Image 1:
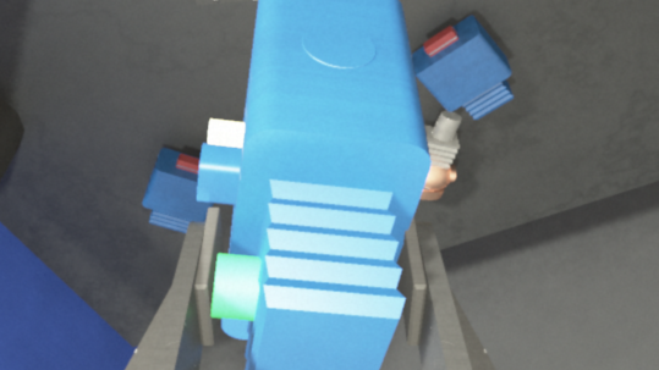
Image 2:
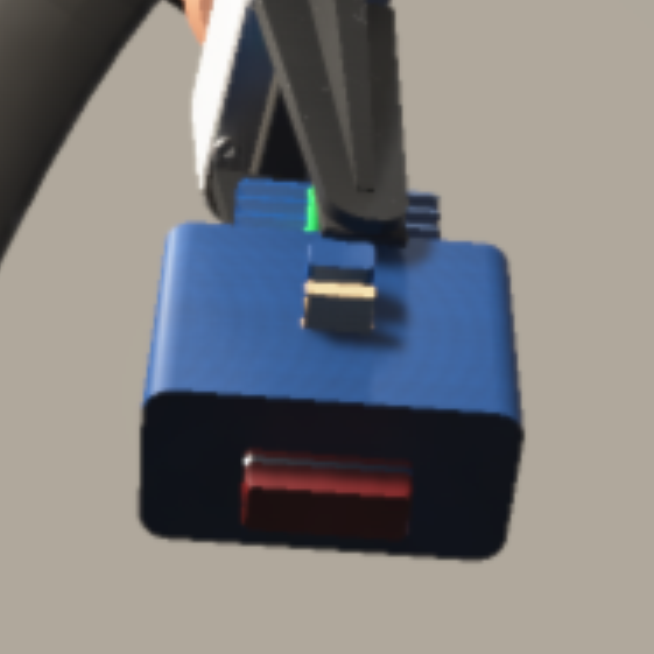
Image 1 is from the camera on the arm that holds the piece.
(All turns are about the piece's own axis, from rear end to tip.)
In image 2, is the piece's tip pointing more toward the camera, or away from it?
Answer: toward
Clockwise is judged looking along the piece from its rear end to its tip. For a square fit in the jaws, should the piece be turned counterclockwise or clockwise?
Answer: counterclockwise
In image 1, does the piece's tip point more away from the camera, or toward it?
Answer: away
